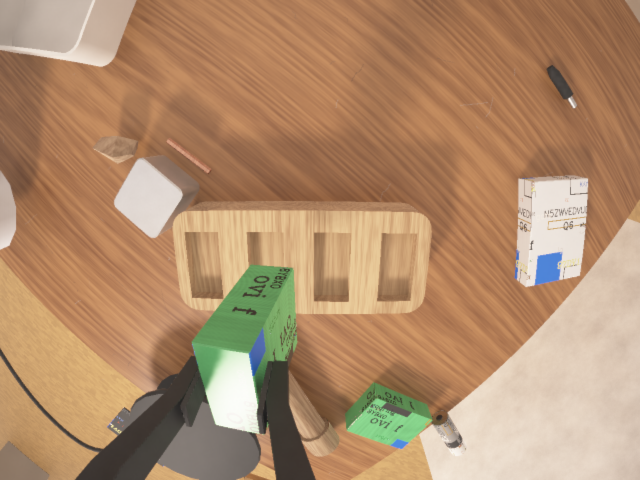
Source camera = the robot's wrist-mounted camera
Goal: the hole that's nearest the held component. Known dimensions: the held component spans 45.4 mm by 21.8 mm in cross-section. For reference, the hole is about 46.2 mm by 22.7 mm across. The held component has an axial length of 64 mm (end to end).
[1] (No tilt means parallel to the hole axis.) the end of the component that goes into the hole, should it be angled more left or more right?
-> left
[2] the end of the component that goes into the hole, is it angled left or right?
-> right
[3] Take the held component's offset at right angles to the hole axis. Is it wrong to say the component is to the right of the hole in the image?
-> No
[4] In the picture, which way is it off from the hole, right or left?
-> right
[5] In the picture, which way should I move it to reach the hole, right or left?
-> left
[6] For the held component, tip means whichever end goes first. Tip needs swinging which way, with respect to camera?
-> Away from the camera.
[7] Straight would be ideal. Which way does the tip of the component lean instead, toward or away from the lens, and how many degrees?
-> Toward the lens, 8°
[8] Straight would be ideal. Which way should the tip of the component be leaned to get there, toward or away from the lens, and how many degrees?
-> Away from the lens, 8°
